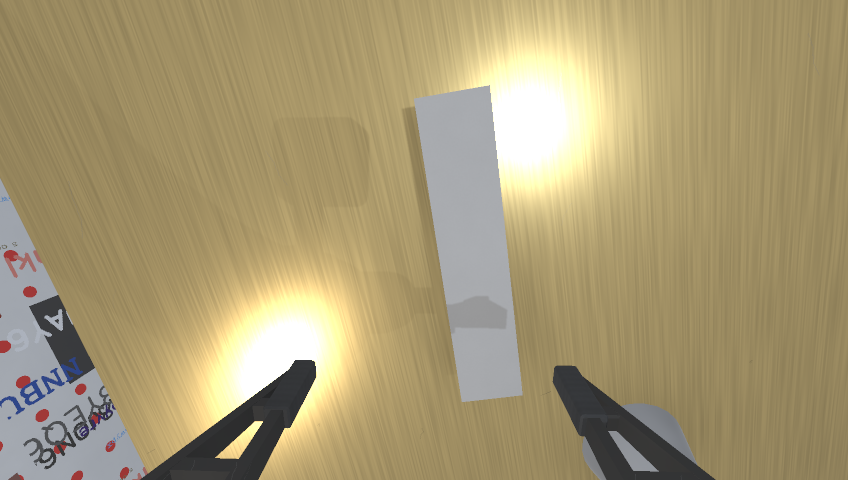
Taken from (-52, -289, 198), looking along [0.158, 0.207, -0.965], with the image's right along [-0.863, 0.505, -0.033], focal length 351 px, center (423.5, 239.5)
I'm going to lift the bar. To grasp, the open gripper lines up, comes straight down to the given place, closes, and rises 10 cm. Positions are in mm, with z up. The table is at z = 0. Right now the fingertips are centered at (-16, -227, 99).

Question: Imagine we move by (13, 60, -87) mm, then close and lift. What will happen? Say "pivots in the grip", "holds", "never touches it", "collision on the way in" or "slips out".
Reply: holds

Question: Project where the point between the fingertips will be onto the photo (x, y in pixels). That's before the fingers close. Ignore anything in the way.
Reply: (465, 367)

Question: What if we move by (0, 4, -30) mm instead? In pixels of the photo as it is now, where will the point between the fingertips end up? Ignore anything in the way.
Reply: (439, 334)

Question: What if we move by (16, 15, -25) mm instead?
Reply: (417, 377)

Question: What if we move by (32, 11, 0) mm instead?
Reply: (370, 433)
